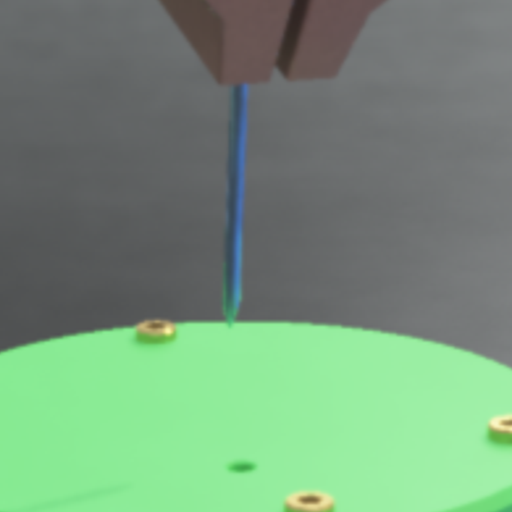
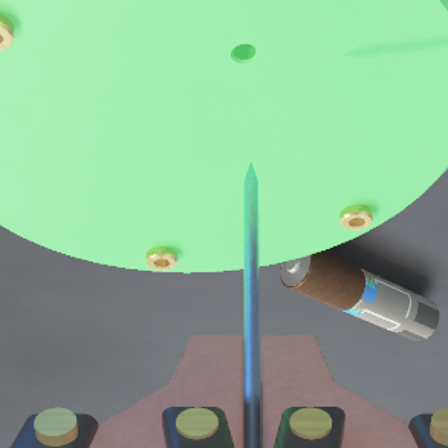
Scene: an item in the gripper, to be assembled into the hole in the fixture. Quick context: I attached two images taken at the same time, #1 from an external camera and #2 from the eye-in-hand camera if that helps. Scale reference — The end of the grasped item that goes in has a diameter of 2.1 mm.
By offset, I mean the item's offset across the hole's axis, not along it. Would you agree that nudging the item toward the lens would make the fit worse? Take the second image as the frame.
No
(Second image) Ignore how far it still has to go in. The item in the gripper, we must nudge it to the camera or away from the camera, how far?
To the camera, 2.3 mm.
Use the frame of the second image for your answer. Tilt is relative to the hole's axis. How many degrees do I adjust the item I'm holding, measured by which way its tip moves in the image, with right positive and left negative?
-3°
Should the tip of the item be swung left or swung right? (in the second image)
It should be swung left.
